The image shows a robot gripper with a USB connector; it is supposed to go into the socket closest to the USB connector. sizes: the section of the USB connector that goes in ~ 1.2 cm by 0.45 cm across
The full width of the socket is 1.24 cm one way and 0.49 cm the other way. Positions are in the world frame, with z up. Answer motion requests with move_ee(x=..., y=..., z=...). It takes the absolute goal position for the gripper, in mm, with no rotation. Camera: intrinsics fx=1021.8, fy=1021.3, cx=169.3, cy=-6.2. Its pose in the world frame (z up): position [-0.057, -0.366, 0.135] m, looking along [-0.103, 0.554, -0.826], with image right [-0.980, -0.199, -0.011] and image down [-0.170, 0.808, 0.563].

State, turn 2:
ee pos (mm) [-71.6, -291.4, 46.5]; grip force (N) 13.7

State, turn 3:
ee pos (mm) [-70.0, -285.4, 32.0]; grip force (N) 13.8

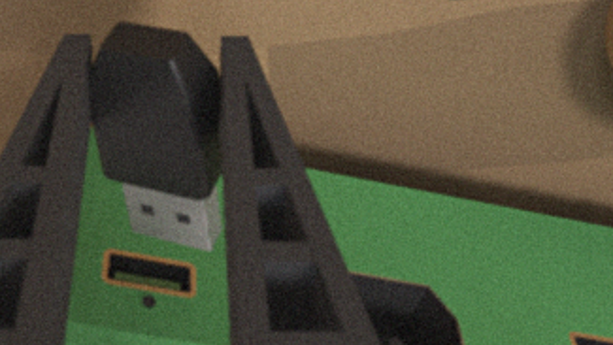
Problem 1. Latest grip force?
13.8 N
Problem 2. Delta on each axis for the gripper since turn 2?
[1.6, 6.0, -14.5]
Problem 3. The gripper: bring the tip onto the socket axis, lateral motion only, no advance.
move_ee(x=-68.6, y=-285.5, z=31.0)
